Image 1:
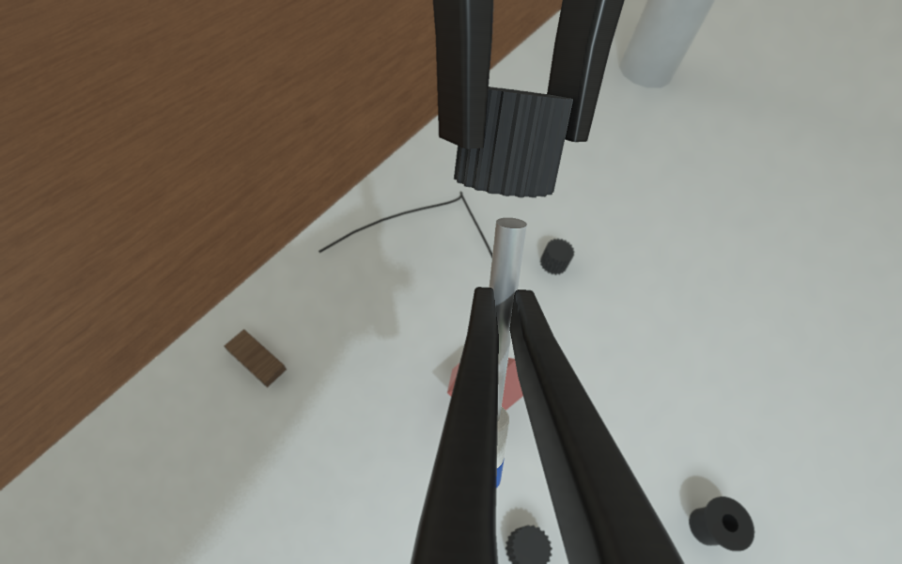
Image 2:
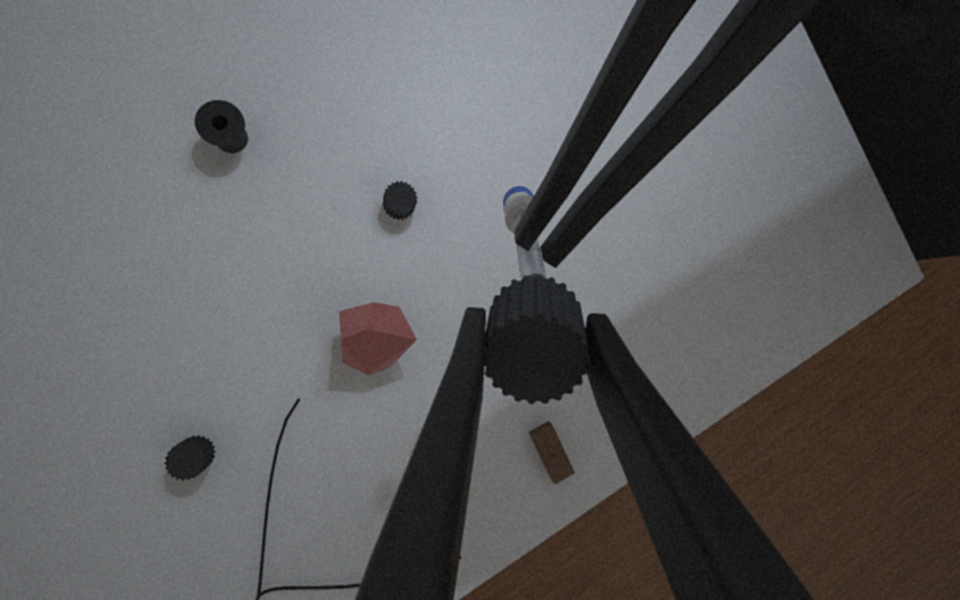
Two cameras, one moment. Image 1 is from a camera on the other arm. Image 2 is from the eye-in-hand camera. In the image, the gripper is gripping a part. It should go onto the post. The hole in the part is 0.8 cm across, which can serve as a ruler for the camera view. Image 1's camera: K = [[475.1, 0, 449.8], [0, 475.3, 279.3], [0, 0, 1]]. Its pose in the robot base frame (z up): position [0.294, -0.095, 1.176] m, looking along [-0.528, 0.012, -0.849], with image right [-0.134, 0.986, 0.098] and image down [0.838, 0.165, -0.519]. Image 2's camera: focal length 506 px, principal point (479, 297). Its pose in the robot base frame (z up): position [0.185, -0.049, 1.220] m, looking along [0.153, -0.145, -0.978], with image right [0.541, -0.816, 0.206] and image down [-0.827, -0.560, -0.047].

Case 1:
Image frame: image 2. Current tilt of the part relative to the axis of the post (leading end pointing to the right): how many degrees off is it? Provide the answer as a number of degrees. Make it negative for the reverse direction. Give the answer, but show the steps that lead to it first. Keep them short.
Leading end at (535, 316)
20 mm back along its center line: (535, 357)
If it were straight, that would be at (542, 356)
The difference has a component of 7.1 px to the left
At about 4.29 px/mm, that's 7.1 / 4.29 = 1.7 mm
Its rear end leans asin(1.7 / 20) = 5° that way, so its leading end points to the right
So: +5
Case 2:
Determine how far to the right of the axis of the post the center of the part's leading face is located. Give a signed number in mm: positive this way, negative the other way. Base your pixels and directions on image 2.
-1.5
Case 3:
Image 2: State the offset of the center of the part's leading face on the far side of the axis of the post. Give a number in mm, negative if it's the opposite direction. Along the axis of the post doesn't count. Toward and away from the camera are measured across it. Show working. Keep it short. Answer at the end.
Image 2: leading end at (535, 316), post at (535, 285)
Image 1: leading end at (503, 184), post at (511, 222)
Let g be the gap along the axis, d the offset away from image 2's camera, and s the offset to the right in image 2
s ≈ -1.5 mm
In image 2 it looks 8.2 mm out along the axis: 0.42 g + 0.91 d + 0.01 s = 8.2
In image 1 it looks 9.3 mm out along the axis: 0.94 g + 0.21 d - 0.27 s = 9.3
Solving: g = 8.3 mm, d = 5.2 mm
So: +5.2
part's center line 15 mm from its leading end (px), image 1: (513, 121)
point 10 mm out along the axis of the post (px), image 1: (516, 183)
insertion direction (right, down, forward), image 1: [-0.06, 0.89, 0.46]
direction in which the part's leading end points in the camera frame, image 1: [-0.12, 0.91, 0.41]
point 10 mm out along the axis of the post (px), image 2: (538, 301)
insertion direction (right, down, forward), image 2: [0.02, -0.43, 0.90]
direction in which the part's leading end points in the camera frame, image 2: [0.10, -0.45, 0.89]
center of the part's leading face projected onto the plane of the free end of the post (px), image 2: (532, 303)
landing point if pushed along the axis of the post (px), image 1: (499, 215)
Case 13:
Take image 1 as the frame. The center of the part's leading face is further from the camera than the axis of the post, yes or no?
yes
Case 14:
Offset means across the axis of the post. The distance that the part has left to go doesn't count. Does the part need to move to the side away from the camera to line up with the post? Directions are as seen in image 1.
No
